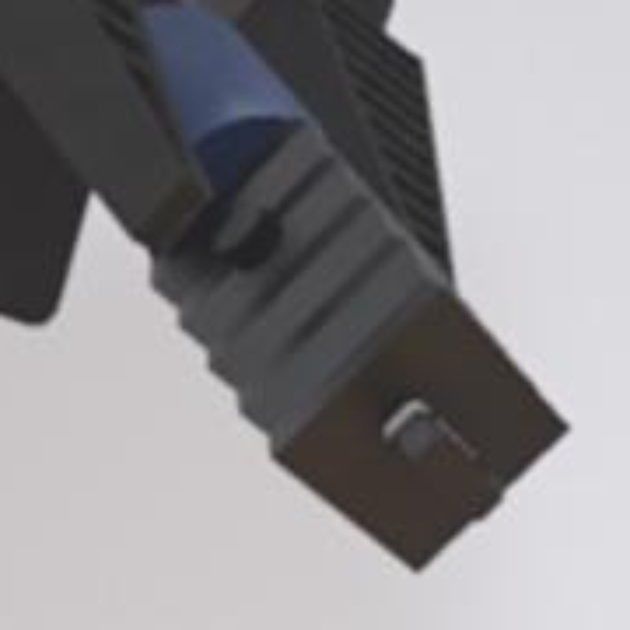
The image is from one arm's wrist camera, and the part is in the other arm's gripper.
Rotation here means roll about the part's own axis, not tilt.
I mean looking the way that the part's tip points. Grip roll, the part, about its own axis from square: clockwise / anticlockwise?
Anticlockwise
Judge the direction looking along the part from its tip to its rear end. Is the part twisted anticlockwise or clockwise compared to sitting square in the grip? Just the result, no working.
Clockwise
